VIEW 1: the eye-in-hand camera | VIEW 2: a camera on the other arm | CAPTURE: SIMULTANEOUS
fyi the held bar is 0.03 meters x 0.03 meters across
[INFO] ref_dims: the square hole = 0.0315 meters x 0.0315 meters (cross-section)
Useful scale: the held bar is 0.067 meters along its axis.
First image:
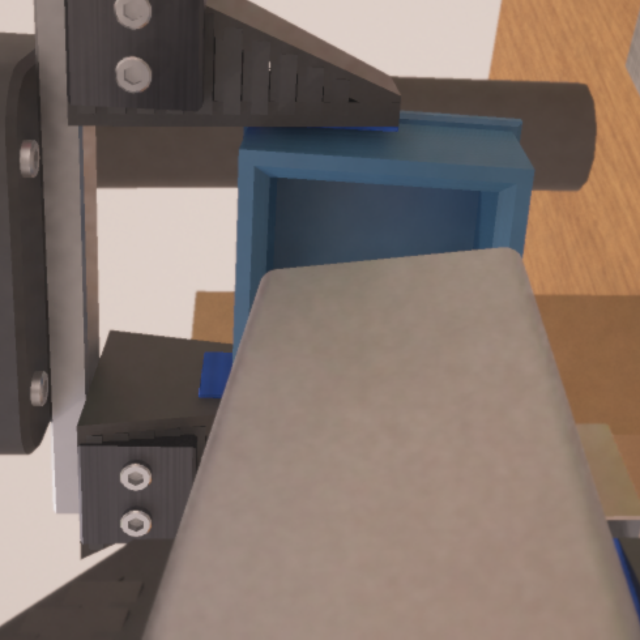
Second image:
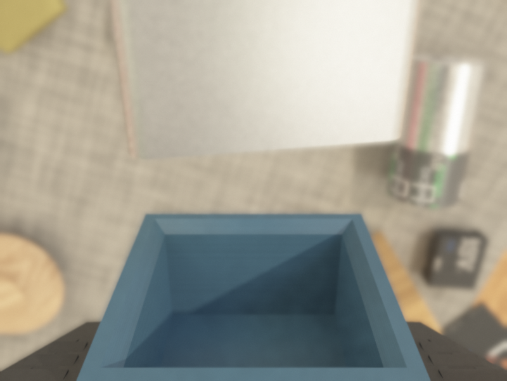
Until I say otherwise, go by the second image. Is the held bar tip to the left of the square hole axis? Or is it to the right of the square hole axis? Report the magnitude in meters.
0.0006 m left
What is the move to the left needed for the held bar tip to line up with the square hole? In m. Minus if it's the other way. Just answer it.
-0.0006
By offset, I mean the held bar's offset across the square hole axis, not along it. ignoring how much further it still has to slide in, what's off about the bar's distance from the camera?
it's too far
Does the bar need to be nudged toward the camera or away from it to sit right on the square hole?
Toward it
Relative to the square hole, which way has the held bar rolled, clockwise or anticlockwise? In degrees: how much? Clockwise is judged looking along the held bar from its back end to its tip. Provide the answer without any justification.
11 degrees anticlockwise
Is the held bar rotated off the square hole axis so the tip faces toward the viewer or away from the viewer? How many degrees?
2 degrees away
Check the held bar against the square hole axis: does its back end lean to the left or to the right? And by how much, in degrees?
0 degrees
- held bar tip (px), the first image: [402, 377]
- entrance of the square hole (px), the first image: [376, 295]
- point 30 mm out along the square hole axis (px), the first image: [381, 400]
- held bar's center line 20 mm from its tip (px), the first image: [403, 471]
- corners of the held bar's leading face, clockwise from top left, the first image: [256, 271], [522, 245], [537, 476], [293, 496]
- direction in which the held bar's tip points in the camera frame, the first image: [0.02, -0.35, 0.94]
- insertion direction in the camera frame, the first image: [-0.02, -0.35, 0.94]
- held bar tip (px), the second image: [248, 105]
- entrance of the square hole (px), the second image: [253, 277]
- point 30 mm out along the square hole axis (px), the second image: [253, 72]
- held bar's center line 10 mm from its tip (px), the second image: [248, 25]
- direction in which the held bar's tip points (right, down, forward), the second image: [0.00, 0.88, 0.47]
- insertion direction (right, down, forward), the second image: [0.00, 0.90, 0.43]
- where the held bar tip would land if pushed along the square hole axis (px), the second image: [249, 267]
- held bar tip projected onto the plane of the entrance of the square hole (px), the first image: [394, 293]
